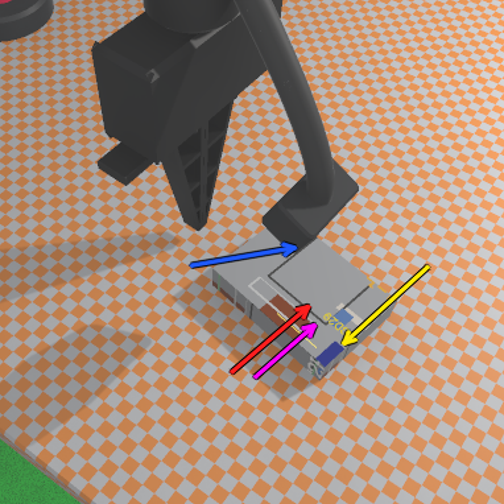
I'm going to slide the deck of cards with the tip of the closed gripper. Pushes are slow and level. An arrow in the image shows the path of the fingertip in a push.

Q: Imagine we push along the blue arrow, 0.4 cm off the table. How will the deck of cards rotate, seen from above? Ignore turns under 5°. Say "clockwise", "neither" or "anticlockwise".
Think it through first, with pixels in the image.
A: The push goes from (191, 265) to (294, 247).
In the image, it goes mostly right.
The center of mass is at (301, 292). Projected to the push's height, it's at (300, 296).
The push's line passes above the center of mass.
Pushing right, above the center of mass, turns it clockwise.
Answer: clockwise
